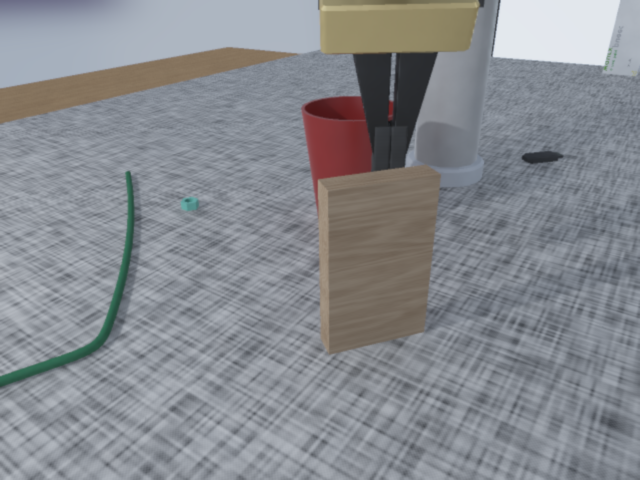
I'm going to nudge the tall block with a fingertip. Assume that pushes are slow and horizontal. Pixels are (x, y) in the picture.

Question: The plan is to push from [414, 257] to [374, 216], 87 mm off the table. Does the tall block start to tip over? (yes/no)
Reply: yes
